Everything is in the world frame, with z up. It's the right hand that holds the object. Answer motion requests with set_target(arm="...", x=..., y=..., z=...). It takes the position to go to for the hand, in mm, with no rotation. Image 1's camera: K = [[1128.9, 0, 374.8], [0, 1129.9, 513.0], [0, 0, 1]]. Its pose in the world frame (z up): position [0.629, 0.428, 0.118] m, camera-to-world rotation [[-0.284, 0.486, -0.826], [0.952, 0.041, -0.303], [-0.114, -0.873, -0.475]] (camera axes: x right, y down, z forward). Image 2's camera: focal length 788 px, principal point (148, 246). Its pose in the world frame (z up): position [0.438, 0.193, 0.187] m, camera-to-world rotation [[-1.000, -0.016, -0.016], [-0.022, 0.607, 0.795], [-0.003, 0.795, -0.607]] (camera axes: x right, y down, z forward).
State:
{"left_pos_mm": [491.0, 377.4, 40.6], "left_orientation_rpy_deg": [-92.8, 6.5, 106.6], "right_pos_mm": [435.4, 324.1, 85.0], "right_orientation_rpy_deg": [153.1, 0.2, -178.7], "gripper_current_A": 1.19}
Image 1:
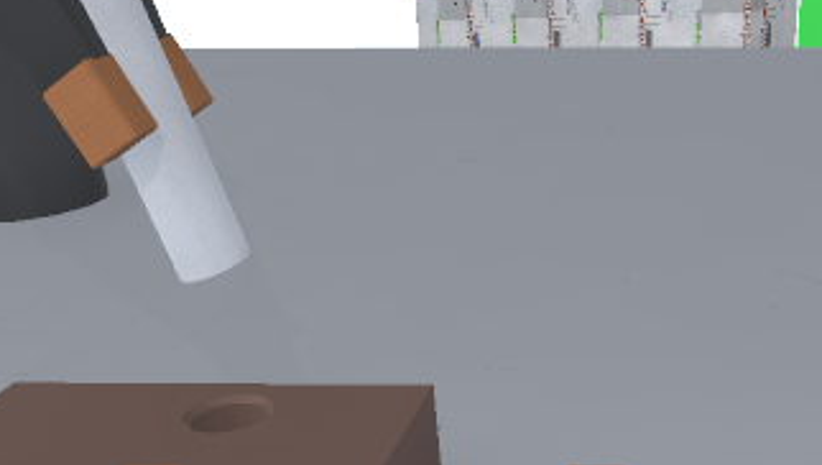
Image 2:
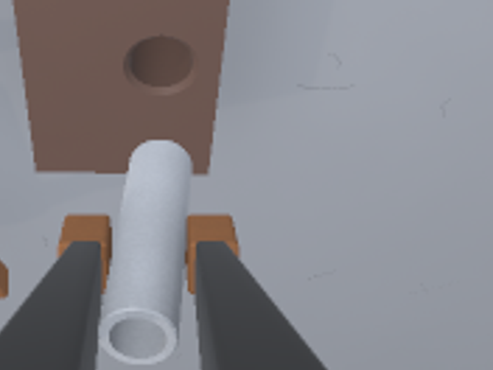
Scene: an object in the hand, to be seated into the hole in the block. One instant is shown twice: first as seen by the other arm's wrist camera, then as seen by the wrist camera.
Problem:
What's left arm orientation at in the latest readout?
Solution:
[-92.8, 6.5, 106.6]

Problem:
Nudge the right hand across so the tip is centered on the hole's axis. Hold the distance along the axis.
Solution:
set_target(arm="right", x=435.2, y=320.6, z=85.0)

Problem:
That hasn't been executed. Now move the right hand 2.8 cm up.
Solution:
set_target(arm="right", x=435.4, y=324.1, z=113.0)
